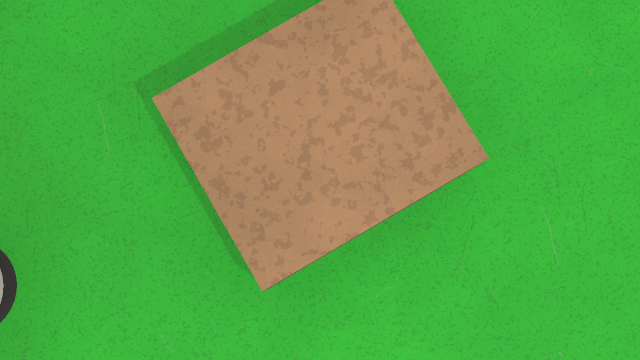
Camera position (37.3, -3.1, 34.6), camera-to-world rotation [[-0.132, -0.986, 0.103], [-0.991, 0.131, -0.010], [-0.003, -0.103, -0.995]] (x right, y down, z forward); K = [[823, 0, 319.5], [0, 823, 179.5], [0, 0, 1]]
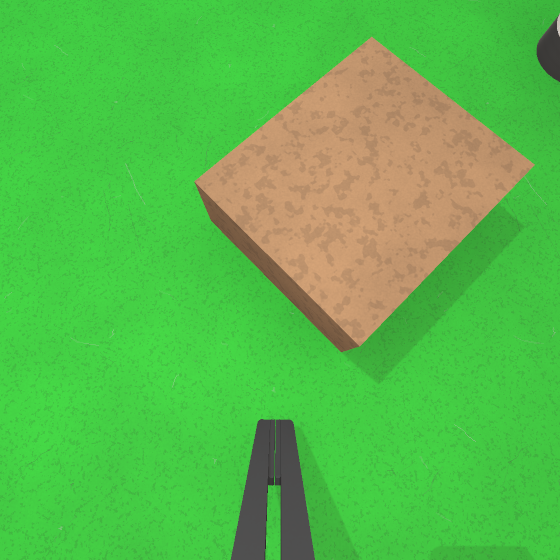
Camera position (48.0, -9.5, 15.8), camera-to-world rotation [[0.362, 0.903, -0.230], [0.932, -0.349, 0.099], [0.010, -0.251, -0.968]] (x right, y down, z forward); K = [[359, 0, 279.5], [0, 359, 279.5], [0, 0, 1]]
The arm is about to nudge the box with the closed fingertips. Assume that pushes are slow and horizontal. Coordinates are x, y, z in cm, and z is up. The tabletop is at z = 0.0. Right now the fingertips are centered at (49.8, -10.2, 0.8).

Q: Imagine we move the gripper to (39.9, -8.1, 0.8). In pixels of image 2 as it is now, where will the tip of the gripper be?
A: (241, 191)

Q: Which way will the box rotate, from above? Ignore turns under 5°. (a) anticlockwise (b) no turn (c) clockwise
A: c

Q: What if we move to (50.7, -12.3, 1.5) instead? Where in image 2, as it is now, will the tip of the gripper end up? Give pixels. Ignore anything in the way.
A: (230, 472)

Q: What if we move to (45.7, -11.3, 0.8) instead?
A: (216, 333)

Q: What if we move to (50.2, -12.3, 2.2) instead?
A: (223, 464)

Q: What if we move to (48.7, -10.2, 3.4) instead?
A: (263, 401)
